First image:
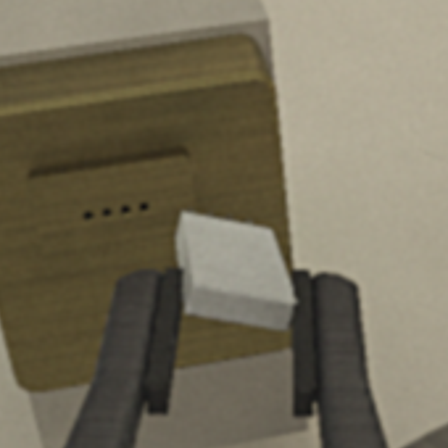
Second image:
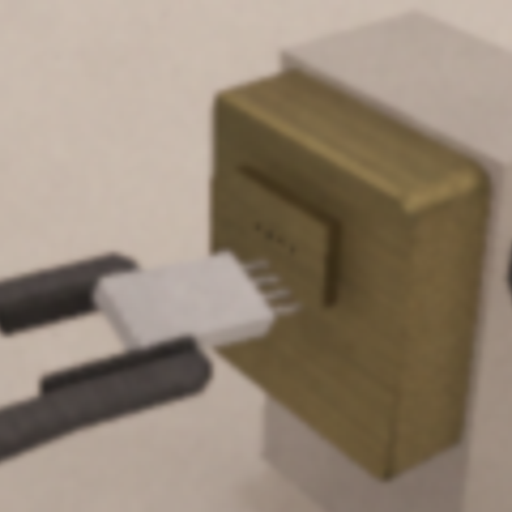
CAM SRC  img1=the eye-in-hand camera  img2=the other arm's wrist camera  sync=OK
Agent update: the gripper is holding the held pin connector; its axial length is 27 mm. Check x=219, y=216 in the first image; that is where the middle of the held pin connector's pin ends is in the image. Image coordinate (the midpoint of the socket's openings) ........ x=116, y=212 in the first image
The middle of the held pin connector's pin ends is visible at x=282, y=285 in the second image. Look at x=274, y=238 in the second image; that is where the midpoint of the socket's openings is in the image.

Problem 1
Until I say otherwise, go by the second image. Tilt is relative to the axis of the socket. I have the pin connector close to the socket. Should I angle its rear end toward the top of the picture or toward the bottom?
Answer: Bottom

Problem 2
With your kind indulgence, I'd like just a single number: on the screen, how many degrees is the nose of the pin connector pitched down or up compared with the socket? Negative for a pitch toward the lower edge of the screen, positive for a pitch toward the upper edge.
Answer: -7°

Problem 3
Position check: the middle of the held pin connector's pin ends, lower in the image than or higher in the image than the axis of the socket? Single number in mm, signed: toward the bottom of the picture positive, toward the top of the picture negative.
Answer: 6

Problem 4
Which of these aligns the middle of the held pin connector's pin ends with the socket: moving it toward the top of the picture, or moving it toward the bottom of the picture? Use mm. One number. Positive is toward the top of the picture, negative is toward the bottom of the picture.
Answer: 6

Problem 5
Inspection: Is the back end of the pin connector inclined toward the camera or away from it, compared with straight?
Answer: The back end is inclined 6° toward the camera.

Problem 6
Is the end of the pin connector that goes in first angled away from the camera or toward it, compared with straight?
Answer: away

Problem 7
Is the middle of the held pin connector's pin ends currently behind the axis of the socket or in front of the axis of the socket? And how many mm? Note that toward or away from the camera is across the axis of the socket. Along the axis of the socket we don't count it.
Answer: In front, 12 mm

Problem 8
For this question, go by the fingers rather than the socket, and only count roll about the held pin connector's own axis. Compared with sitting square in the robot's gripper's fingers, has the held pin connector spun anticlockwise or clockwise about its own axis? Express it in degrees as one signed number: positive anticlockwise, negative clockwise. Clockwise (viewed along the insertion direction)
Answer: -14

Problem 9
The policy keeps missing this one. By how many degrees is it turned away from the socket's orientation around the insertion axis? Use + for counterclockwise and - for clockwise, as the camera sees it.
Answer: -21°

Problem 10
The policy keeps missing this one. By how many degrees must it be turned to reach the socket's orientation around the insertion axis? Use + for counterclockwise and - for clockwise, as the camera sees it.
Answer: 21°
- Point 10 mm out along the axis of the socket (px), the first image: x=118, y=251
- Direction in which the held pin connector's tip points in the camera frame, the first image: [-0.15, -0.33, 0.93]
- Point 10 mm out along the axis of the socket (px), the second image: x=219, y=259
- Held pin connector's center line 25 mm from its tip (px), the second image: x=127, y=319
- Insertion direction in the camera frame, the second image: [0.80, -0.25, 0.54]
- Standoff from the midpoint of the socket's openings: 10 mm
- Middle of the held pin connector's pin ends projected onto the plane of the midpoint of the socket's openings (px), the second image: x=337, y=262
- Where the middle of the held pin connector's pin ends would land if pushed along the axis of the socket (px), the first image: x=211, y=179

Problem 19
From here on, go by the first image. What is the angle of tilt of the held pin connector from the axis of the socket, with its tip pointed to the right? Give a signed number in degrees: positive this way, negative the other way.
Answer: 0
